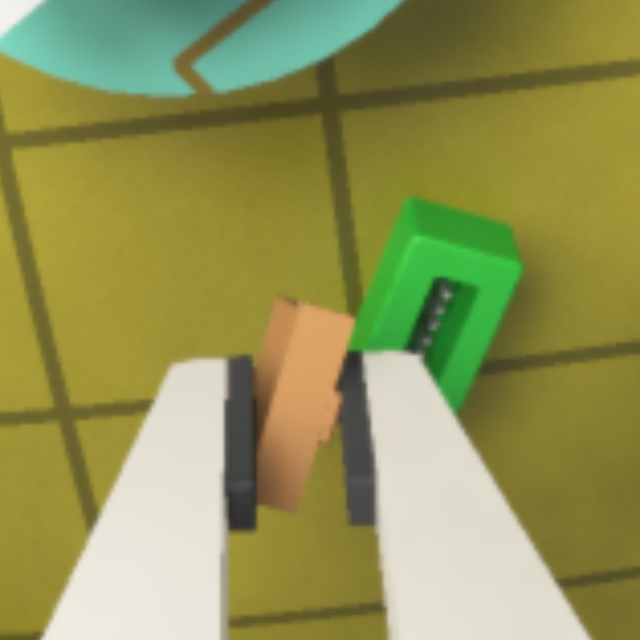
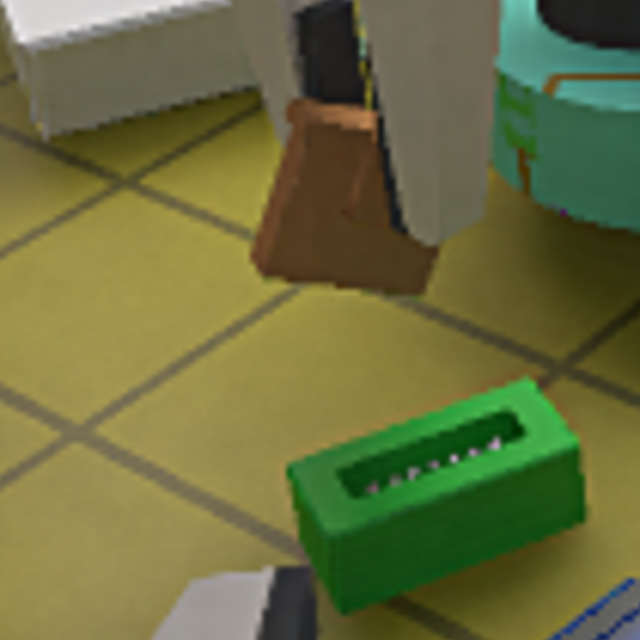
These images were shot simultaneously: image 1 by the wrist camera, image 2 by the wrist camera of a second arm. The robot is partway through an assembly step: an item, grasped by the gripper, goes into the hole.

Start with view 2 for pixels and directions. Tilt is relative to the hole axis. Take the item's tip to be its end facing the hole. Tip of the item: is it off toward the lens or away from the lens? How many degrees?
Toward the lens, 8°
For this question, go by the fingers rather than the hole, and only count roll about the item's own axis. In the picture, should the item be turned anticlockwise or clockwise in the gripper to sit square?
anticlockwise
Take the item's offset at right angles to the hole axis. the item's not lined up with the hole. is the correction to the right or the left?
to the right
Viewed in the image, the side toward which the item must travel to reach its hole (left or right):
Right
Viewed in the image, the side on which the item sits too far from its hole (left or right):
Left
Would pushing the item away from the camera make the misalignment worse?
Yes
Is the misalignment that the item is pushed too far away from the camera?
Yes
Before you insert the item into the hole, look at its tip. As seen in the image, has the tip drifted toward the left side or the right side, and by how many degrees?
The left side, 26 degrees
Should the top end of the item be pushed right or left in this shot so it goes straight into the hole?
Left.
